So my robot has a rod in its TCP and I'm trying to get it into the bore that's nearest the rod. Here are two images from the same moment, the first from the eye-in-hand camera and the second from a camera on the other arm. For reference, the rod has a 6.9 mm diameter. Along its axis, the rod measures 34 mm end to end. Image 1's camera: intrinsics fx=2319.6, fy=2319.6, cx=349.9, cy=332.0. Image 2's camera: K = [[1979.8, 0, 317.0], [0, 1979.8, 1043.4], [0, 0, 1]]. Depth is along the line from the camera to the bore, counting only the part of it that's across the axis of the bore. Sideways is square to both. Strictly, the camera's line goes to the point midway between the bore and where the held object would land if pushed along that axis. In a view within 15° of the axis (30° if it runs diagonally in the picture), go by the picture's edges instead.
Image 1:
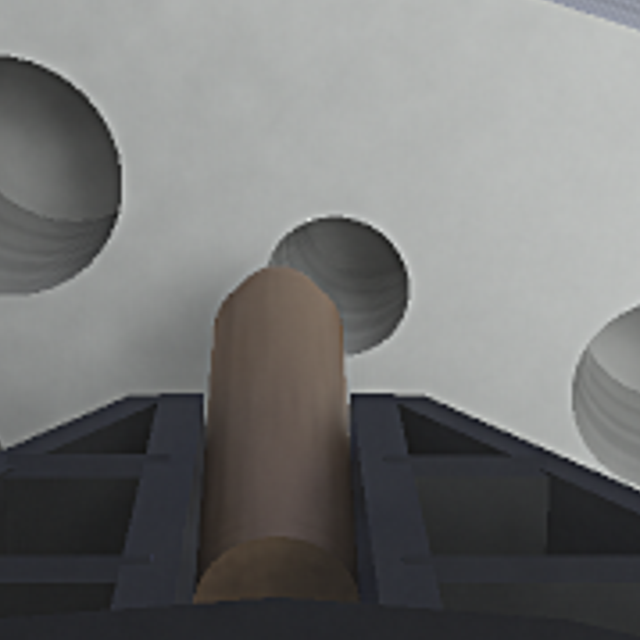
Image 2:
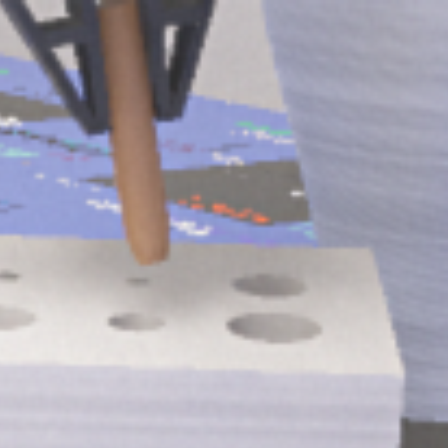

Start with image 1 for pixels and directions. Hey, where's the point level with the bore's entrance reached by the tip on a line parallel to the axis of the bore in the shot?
(302, 257)
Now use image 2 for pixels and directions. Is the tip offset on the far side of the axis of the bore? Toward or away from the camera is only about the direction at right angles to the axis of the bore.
No
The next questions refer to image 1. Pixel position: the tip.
(278, 306)
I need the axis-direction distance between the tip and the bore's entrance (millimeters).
9.4
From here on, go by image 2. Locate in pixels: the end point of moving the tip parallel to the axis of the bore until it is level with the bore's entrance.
(152, 325)
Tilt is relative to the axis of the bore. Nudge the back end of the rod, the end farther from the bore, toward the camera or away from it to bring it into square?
Toward the camera
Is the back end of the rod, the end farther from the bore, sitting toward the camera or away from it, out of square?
Away from it
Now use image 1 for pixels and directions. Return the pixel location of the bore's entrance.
(336, 287)
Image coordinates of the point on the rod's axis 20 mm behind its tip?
(277, 465)
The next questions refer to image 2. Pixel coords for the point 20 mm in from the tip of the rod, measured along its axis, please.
(129, 112)
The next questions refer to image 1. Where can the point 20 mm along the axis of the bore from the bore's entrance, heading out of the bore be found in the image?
(286, 404)
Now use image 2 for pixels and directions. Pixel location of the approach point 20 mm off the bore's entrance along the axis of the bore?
(135, 180)
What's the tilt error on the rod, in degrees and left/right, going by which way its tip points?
9° right
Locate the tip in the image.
(152, 259)
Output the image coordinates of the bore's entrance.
(135, 322)
